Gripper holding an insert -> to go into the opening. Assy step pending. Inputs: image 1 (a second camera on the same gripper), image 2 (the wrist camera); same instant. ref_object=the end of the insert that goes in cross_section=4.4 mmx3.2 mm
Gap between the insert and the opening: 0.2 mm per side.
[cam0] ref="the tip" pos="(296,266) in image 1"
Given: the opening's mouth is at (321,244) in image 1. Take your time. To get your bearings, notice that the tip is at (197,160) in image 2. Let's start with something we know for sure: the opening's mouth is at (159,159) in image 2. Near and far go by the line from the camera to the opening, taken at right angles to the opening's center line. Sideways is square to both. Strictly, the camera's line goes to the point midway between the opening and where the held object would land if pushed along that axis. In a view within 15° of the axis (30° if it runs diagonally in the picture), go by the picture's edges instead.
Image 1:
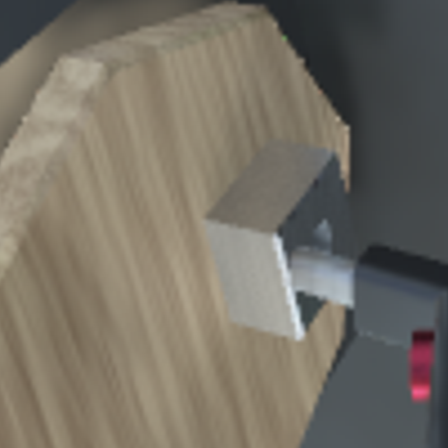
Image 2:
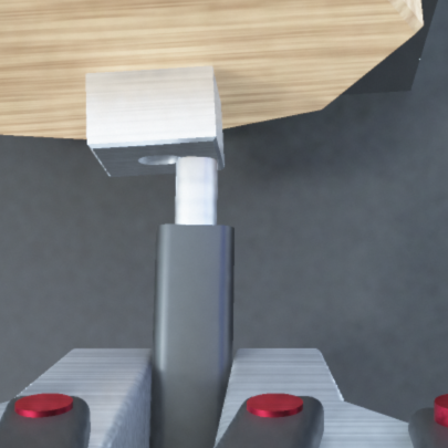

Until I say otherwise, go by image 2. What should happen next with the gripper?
Swing the insert's back end 4 degrees right, pivoting on its tip. Turn it 5 degrees counterclockwise, as seen from its back end. Shift the insert 4.2 mm left and 8.3 mm farther from the camera. Then guide it straight in.
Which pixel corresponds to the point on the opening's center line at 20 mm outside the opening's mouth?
(166,331)
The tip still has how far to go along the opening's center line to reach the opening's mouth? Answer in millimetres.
2.7 mm
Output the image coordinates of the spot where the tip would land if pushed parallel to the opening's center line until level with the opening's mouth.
(196,137)
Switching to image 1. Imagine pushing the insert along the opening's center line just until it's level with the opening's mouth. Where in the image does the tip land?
(273,261)
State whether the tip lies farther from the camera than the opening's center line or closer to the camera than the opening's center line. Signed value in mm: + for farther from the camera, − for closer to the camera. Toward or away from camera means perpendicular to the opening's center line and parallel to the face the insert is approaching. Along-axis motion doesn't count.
-8.9
